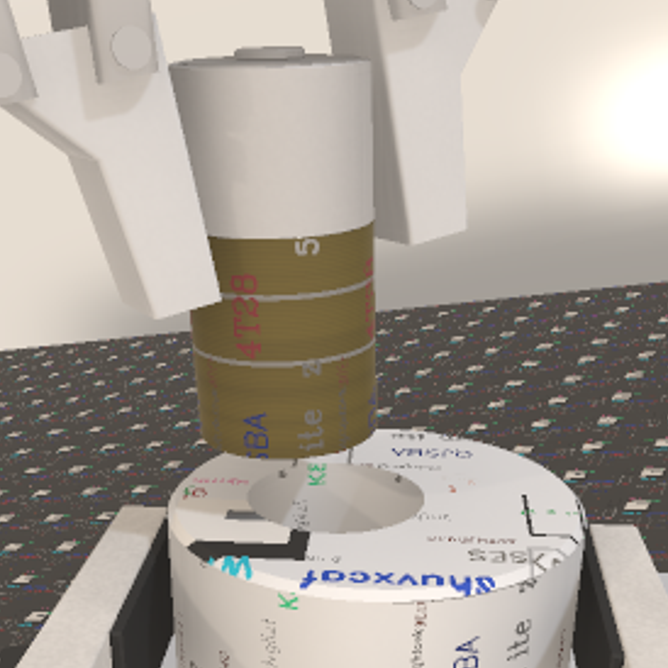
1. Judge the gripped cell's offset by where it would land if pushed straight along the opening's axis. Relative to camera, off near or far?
Far

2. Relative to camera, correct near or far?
Near

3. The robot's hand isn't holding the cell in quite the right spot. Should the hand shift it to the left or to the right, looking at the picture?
It should shift it to the right.

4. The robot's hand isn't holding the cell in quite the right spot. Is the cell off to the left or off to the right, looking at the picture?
It's off to the left.

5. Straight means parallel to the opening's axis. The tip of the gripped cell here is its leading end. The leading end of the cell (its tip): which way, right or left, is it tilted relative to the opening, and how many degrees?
Right, 2°
